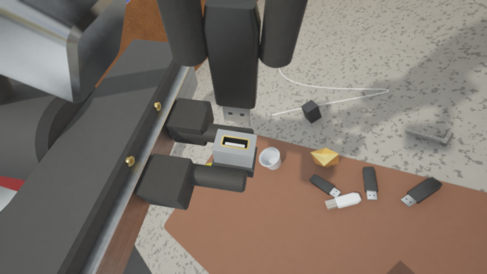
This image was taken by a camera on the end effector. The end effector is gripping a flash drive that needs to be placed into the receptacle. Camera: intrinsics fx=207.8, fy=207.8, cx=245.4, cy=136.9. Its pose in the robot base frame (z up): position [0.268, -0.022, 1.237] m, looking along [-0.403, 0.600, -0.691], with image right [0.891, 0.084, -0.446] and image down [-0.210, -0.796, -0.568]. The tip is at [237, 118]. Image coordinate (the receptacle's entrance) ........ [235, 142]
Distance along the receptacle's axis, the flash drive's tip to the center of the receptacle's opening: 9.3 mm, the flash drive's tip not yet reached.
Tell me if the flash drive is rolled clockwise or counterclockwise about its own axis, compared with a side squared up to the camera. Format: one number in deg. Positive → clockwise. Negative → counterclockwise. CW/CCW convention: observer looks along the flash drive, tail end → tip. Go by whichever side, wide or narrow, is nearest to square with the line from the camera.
12
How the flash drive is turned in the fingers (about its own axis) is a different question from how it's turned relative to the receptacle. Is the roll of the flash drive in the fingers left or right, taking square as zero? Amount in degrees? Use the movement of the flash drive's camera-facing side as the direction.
left, 10 degrees
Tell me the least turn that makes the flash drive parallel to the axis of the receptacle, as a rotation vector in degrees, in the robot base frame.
[0, 3, 0]
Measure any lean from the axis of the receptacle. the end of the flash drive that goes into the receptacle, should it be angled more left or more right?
left
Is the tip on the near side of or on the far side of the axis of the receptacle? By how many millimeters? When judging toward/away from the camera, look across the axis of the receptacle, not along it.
far side, 7.8 mm
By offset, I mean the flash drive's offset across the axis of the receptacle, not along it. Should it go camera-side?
Yes.
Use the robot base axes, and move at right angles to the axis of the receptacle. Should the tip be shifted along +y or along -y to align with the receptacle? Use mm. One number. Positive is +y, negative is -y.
-7.8
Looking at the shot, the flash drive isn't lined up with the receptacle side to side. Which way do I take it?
Left
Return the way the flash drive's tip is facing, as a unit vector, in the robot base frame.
[-0.45, 0.08, -0.89]
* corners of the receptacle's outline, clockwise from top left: [223, 136], [248, 140], [246, 148], [221, 144]
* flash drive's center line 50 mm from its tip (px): [230, 3]
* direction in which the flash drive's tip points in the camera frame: [0.00, 0.54, 0.84]
